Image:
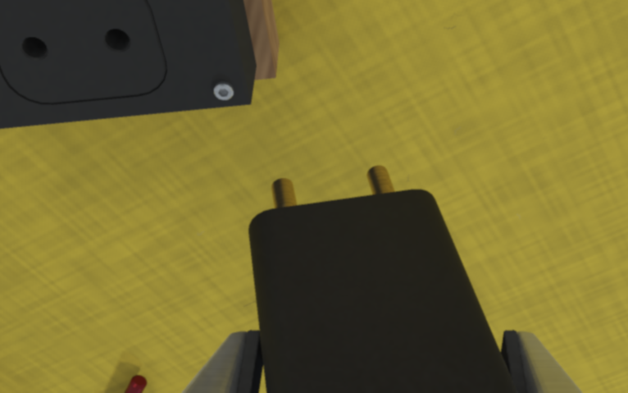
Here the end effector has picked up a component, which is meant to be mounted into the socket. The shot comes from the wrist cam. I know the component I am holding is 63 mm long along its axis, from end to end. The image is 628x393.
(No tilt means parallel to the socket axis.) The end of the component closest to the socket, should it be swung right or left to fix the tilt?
It should be swung right.
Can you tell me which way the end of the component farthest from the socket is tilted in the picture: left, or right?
Right
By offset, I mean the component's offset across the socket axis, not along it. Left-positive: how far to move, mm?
57.6 mm
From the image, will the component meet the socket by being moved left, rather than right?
Yes
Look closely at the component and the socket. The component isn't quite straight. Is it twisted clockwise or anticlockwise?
clockwise
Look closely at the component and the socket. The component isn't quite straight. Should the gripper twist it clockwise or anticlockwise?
anticlockwise
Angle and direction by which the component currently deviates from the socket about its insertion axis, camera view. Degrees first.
4° clockwise
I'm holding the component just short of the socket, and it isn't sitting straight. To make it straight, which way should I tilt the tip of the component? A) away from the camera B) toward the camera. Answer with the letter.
B
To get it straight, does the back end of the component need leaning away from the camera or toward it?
Away from the camera
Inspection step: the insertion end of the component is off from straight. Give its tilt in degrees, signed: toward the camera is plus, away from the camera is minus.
-4°
